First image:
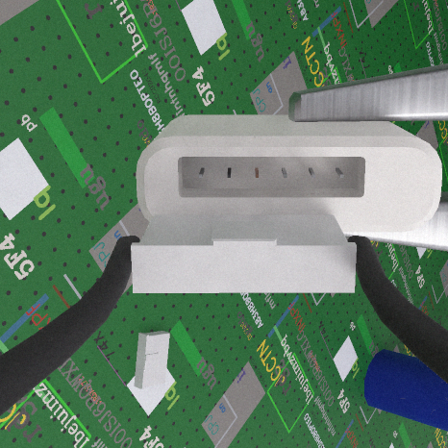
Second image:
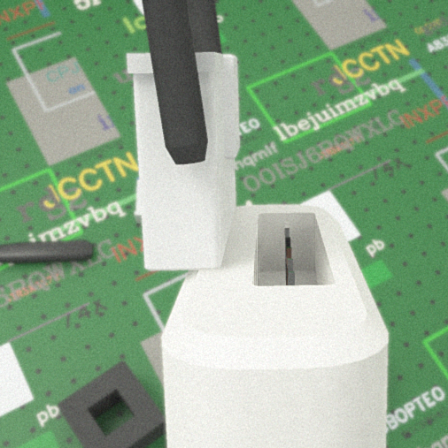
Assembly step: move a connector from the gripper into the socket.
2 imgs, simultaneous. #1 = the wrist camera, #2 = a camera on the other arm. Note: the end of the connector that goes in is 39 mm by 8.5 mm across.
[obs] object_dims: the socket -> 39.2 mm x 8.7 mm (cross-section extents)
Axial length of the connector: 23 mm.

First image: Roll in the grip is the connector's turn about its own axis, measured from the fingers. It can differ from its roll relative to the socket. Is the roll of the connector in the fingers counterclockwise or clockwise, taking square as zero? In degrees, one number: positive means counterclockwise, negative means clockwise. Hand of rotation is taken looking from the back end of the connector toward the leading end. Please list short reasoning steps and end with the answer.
Across its leading end, its midline runs from [152, 233] to [334, 233]
Square in the fingers, that would run from [152, 233] to [334, 233]
So it's rolled about 0°
=> 0
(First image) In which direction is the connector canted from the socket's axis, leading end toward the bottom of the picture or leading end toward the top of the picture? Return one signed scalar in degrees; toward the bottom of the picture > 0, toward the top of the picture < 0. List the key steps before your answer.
Leading end at [243, 233]
20 mm back along its center line: [243, 263]
If it were straight, that would be at [243, 263]
The difference has a component of 0.3 px toward the bottom of the picture
At about 5.12 px/mm, that's 0.3 / 5.12 = 0.1 mm
Its back end leans asin(0.1 / 20) = 0° that way
=> 0
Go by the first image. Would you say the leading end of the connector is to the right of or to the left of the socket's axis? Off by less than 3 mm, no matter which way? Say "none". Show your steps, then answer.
Leading end at [243, 233], socket at [271, 177]
Gap along the axis ≈ 0.2 mm
Pushed straight in, it lands at [243, 233]
Its miss has a component of 27.5 px left
Scale that way ≈ 4.71 px/mm
Offset = 27.5 / 4.71 = 5.8 mm
=> left
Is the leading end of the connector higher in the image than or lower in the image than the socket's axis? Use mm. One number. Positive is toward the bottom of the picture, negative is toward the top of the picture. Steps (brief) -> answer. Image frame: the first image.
Leading end at [243, 233], socket at [271, 177]
Gap along the axis ≈ 0.2 mm
Pushed straight in, it lands at [243, 233]
Its miss has a component of 56.1 px toward the bottom of the picture
Scale that way ≈ 4.58 px/mm
Offset = 56.1 / 4.58 = 12.2 mm
=> 12.2
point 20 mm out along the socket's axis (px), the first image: [275, 198]
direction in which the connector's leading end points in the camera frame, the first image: [0.00, -0.25, 0.97]
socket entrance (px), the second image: [289, 241]
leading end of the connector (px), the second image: [198, 232]
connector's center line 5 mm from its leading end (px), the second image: [197, 196]
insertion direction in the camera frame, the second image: [0.01, 0.97, 0.23]
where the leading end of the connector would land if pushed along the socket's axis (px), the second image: [198, 233]
